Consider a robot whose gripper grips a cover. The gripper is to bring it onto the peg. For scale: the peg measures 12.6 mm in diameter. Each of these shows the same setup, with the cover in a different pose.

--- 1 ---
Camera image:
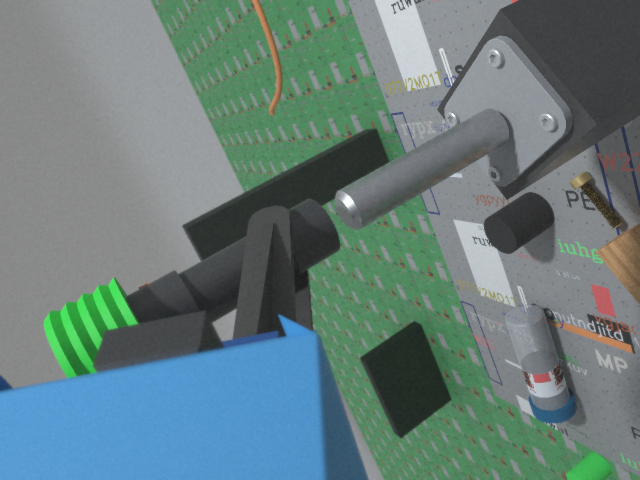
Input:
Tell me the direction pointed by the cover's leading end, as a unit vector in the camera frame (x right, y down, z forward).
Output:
[0.82, -0.48, 0.30]

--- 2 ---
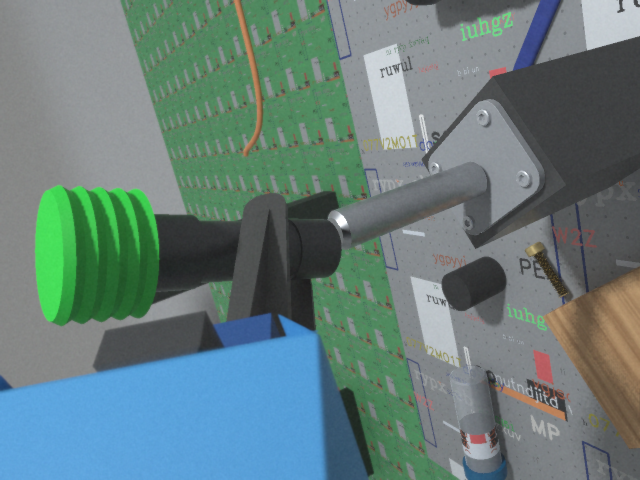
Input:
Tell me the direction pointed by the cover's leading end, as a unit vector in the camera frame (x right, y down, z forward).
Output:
[0.79, -0.01, 0.61]

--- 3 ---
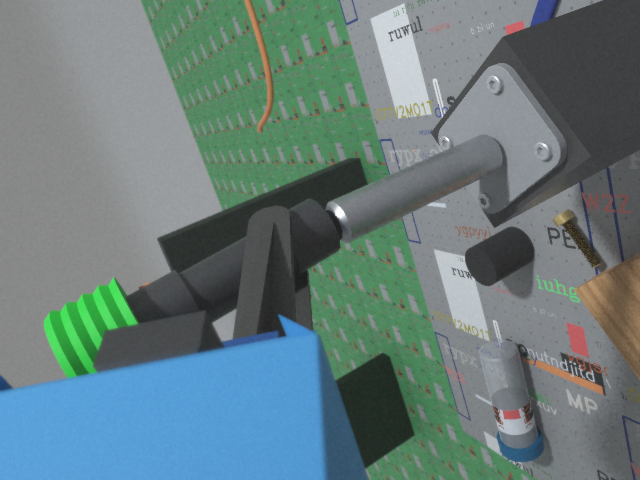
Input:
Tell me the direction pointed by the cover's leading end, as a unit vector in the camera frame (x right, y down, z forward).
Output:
[0.82, -0.48, 0.30]

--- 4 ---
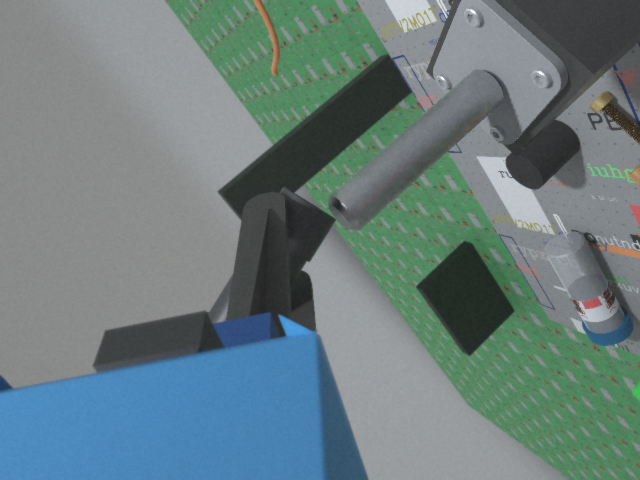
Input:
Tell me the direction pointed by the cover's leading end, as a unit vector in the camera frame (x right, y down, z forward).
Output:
[0.53, -0.85, -0.04]

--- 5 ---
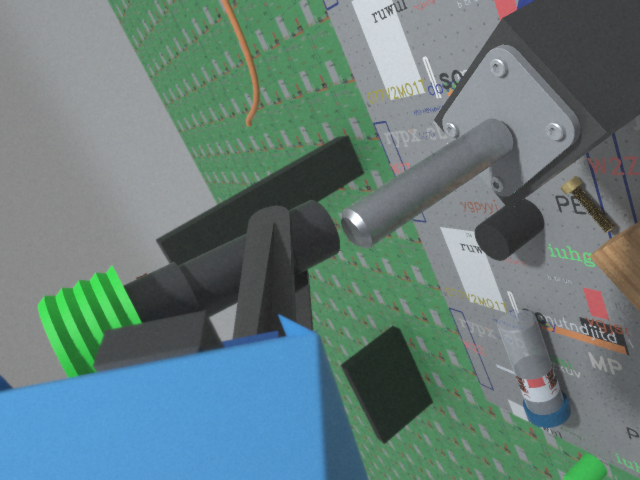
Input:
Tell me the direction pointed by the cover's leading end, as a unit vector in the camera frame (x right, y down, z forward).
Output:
[0.83, -0.42, 0.35]

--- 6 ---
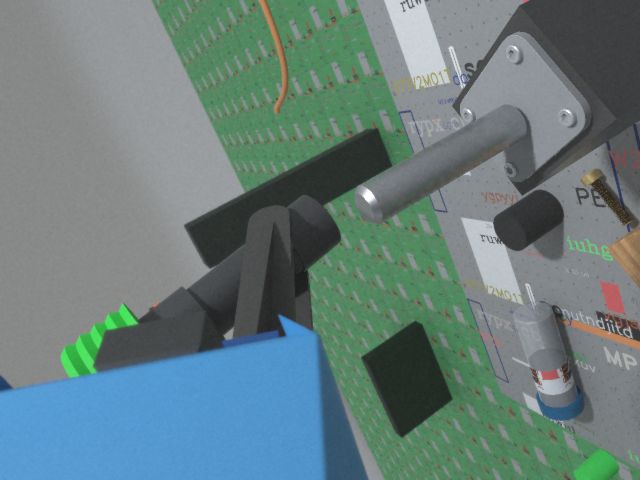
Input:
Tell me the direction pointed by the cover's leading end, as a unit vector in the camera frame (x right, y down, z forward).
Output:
[0.74, -0.60, 0.30]

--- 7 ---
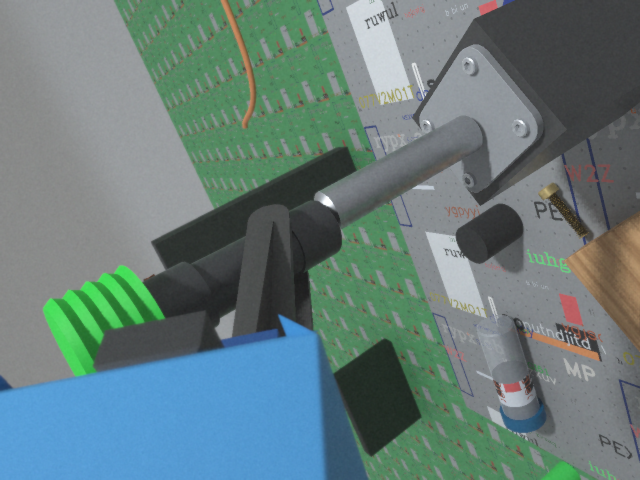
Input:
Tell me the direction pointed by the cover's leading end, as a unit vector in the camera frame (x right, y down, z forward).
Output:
[0.74, -0.42, 0.52]

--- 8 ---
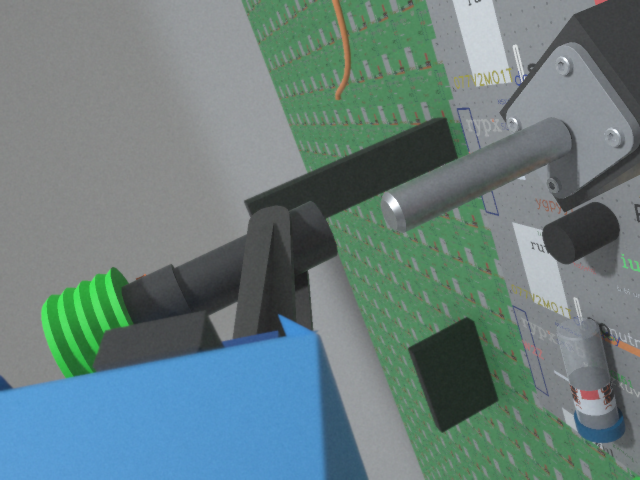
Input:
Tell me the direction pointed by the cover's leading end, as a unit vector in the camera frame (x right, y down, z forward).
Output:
[0.89, -0.43, 0.18]
